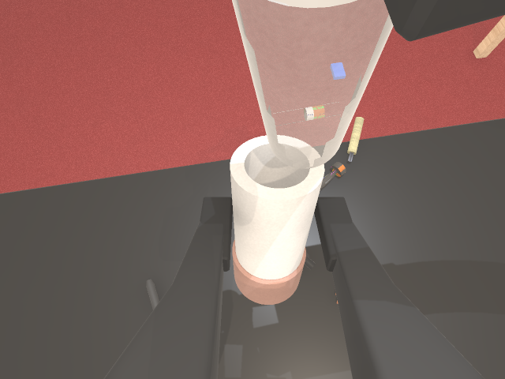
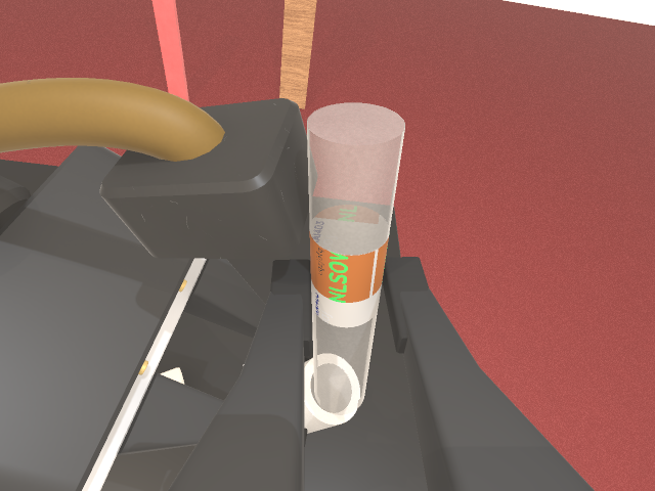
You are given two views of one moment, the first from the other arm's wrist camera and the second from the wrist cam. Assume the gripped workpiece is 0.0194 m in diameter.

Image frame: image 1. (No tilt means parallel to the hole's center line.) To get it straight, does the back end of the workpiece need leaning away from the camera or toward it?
Away from the camera
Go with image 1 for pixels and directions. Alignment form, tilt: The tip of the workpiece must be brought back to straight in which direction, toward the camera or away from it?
The tip must be brought back 32° toward the camera.
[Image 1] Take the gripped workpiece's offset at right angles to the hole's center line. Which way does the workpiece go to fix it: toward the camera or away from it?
Away from the camera, 2.8 mm.
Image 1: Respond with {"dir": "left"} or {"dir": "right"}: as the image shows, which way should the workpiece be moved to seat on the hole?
{"dir": "left"}
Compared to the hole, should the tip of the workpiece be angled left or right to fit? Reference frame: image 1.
Left.
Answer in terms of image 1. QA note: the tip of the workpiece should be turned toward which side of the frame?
Left
